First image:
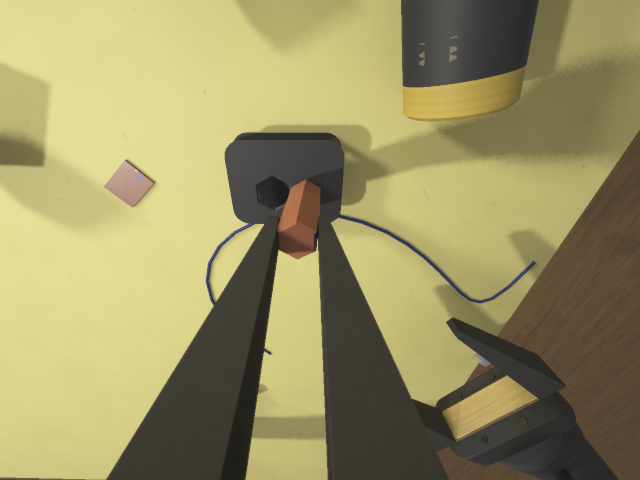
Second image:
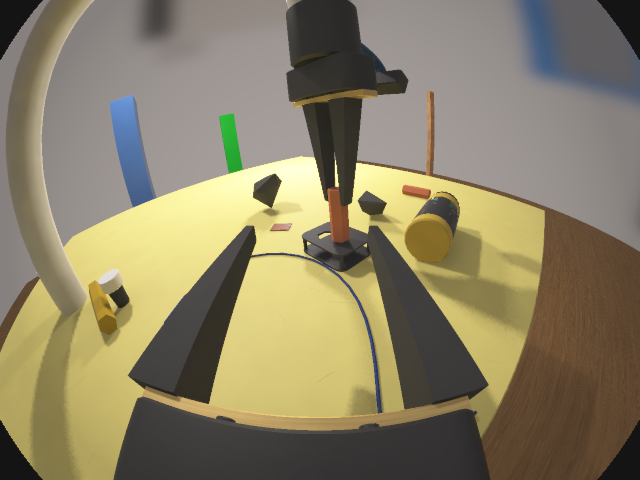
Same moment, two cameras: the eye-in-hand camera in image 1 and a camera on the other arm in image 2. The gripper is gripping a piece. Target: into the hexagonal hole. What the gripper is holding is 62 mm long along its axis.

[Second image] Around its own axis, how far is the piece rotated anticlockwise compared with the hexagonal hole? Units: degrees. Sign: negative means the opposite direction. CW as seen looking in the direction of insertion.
0
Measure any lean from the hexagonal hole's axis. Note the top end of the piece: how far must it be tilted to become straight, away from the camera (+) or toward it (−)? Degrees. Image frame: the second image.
-5°
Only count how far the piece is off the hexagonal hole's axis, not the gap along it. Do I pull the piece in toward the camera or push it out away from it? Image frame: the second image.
Push it out away from the camera, 16.6 mm.
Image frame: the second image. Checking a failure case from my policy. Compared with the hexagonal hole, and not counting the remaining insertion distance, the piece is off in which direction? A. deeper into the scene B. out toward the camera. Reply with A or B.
B
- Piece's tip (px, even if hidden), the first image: [306, 194]
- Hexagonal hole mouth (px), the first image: [273, 193]
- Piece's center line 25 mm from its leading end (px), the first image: [303, 209]
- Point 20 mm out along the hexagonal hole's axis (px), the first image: [270, 207]
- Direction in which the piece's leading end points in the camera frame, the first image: [0.07, -0.50, 0.87]
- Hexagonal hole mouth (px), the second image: [327, 235]
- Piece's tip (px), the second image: [340, 239]
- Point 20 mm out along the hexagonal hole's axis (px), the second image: [326, 221]
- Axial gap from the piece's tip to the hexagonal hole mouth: 0.22 cm
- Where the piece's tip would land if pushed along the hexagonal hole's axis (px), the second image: [340, 241]
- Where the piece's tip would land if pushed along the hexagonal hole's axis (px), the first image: [306, 193]
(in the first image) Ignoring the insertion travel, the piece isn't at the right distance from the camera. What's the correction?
Move it farther from the camera.
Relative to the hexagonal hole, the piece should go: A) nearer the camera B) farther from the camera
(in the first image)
B
